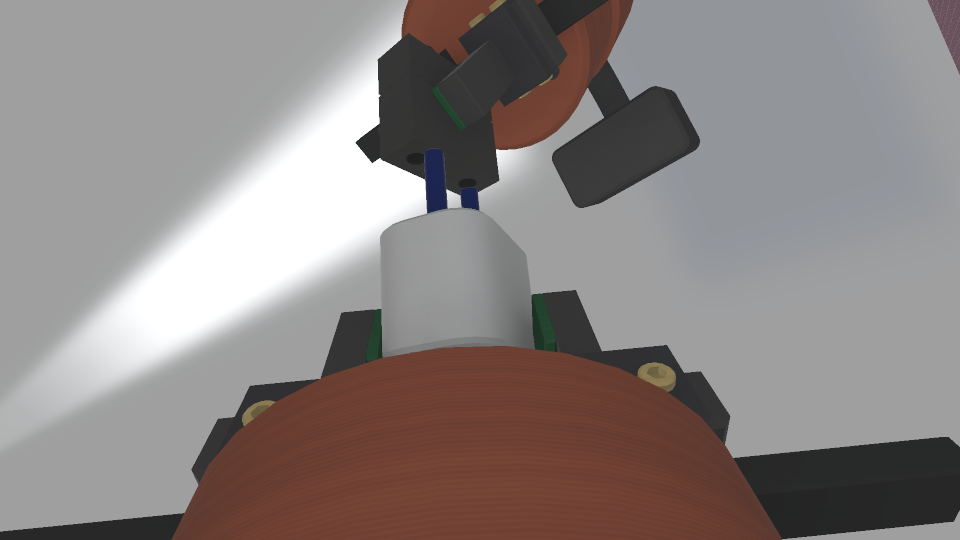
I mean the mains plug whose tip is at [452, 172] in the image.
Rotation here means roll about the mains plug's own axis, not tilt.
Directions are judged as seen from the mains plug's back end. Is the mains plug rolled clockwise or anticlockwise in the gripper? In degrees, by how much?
anticlockwise, 21 deg

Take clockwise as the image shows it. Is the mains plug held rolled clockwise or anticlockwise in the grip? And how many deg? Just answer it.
anticlockwise, 21 deg

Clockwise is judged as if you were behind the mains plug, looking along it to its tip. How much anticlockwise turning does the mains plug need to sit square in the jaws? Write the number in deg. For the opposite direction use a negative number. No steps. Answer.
-21

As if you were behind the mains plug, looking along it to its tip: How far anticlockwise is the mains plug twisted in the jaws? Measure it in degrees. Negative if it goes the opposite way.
21
